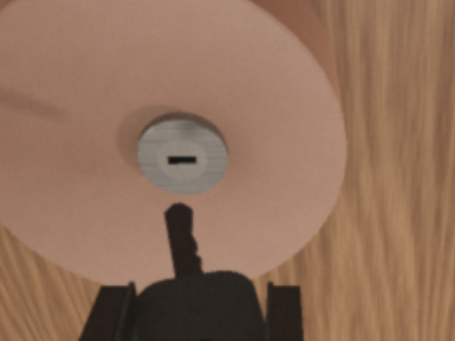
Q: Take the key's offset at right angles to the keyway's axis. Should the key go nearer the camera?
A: Yes

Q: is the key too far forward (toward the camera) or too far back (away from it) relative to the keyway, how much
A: too far back, 1.8 mm

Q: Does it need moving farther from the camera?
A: No.

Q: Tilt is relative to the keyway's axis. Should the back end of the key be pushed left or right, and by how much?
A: Left, 12°
